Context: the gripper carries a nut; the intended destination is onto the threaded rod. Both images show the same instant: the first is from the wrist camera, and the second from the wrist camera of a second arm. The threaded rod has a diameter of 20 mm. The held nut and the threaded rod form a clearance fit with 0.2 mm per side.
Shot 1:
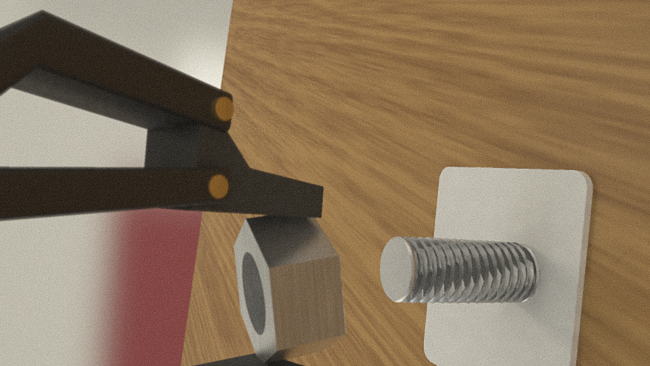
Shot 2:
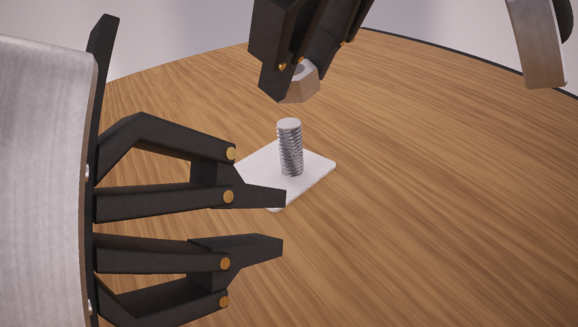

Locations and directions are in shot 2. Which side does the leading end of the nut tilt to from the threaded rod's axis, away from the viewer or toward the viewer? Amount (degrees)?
8.1 degrees away

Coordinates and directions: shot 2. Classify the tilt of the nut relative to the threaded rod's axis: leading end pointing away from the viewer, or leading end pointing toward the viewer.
away

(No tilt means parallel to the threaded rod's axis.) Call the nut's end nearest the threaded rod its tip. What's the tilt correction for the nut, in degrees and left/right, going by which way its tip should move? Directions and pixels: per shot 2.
7.8° left

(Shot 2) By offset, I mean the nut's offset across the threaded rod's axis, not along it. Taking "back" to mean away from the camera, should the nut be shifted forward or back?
back

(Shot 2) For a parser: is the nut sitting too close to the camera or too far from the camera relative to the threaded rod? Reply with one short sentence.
It is too close to the camera.

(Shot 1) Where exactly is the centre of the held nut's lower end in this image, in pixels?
[317, 280]

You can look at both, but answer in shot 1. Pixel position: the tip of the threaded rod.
[394, 269]

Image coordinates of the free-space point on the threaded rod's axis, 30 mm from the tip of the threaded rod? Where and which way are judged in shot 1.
[299, 266]

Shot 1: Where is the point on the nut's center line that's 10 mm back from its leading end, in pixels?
[280, 287]

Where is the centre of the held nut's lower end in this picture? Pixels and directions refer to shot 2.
[295, 91]

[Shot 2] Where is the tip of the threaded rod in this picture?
[288, 122]

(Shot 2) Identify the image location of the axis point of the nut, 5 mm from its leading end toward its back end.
[293, 85]

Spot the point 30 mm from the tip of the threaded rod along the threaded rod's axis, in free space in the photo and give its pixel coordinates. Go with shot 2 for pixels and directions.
[285, 86]

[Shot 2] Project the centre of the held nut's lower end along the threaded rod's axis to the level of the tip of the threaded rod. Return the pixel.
[297, 127]

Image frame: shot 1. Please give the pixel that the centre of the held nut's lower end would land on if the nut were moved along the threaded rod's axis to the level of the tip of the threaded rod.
[414, 282]
